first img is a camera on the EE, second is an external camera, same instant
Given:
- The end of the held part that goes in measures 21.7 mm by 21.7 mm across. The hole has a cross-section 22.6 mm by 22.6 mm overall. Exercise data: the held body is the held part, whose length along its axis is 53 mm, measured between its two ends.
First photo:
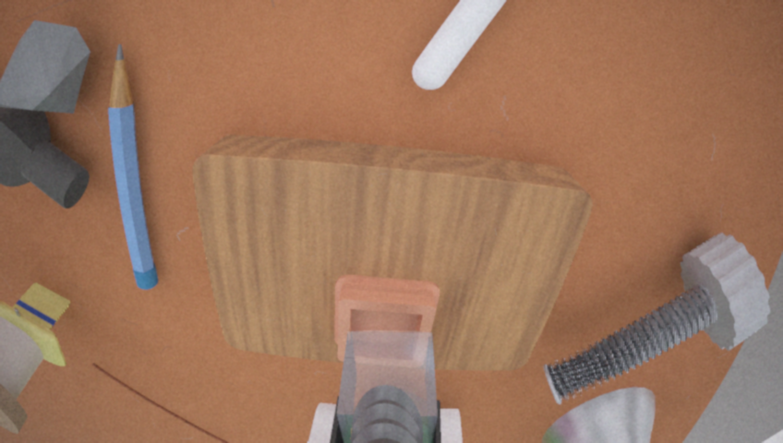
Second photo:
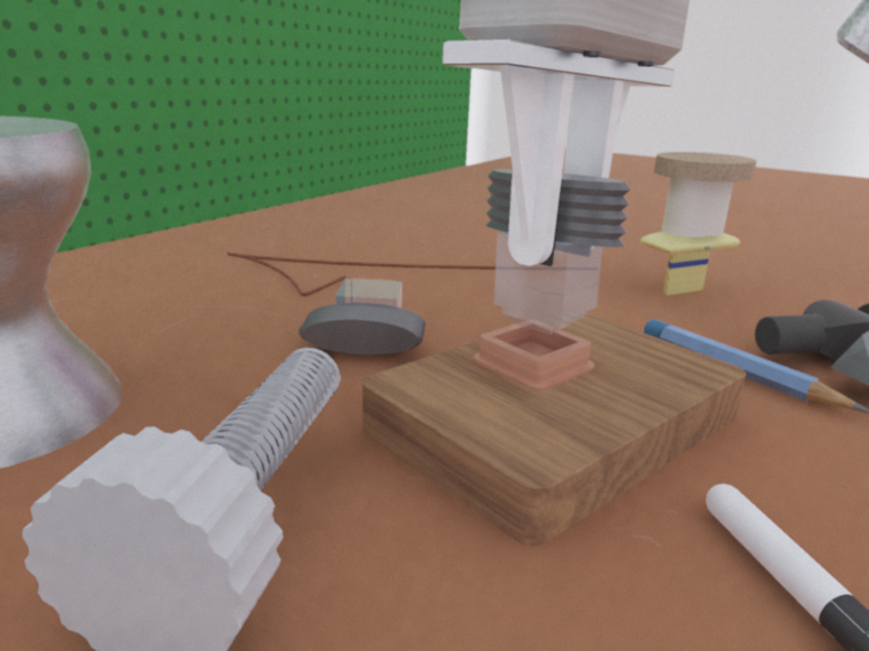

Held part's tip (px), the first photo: (391,344)
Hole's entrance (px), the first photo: (383,336)
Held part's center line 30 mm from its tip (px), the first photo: (388,431)
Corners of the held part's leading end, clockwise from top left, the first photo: (368,330), (412,330), (411,356), (371,356)
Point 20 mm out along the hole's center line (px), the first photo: (382,385)
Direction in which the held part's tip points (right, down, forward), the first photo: [0.02, -0.54, 0.84]
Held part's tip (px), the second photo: (543,325)
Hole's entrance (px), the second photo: (535,339)
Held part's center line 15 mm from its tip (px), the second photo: (546,285)
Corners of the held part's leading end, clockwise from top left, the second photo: (518,325), (538,317), (568,325), (549,334)
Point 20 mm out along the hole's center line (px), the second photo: (540,287)
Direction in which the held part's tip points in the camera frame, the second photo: [-0.01, 0.95, 0.33]
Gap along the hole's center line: 7 mm
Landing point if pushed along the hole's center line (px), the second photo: (541,344)
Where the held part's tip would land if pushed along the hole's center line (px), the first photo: (391,327)
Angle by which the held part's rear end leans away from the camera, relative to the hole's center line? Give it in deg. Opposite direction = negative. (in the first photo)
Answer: 2.9
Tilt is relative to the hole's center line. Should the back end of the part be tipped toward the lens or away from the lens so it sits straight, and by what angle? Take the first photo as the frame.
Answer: Toward the lens, 2.9°
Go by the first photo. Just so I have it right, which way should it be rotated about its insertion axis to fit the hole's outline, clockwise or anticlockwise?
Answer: Clockwise
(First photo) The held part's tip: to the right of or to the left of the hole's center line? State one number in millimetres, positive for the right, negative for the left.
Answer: 2
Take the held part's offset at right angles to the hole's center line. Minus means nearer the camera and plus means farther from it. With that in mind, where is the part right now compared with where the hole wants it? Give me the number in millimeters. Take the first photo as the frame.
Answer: -4 mm
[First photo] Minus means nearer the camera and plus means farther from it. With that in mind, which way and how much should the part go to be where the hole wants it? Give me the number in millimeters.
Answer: +4 mm
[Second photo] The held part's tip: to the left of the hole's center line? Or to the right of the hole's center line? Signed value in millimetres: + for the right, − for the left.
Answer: 2
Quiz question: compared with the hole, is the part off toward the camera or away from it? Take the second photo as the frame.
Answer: Toward it
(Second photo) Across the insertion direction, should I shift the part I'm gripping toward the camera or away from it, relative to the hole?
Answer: I should shift it away from the camera.
